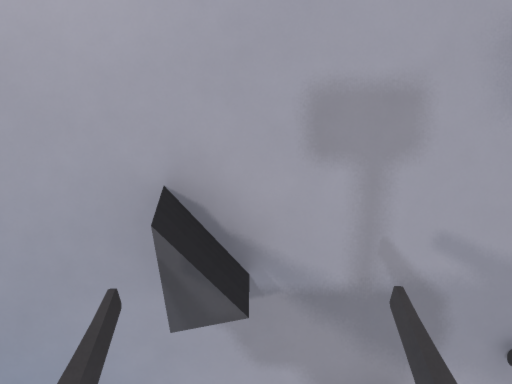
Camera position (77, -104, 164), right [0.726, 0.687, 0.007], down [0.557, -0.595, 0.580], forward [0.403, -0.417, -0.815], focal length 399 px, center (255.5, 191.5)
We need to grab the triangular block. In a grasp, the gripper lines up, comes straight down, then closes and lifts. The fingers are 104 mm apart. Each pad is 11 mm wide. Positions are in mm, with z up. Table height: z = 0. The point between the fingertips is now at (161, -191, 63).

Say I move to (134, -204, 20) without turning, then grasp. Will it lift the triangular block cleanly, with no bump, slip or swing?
Yes
